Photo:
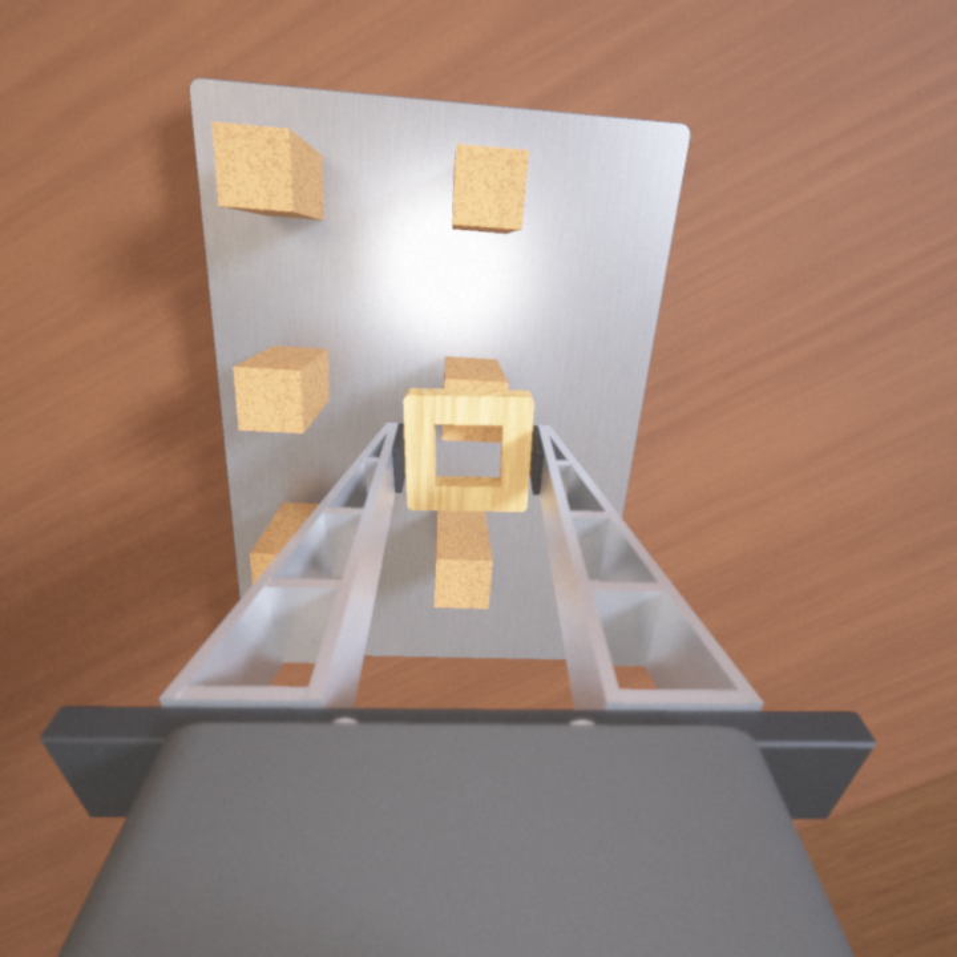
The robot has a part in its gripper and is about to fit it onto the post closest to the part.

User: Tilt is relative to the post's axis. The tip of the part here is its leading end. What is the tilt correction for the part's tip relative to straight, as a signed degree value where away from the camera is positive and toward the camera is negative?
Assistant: +4°

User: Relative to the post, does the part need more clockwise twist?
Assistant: Yes.

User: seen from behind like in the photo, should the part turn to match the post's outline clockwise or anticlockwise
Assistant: clockwise

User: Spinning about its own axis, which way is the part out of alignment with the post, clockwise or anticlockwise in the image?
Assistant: It's out anticlockwise.

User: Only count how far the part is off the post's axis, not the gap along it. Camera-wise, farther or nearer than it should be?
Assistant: Farther

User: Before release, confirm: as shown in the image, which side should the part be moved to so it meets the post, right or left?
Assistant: Right

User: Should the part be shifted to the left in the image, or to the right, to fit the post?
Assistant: It should be shifted to the right.

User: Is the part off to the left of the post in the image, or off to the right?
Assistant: It's off to the left.
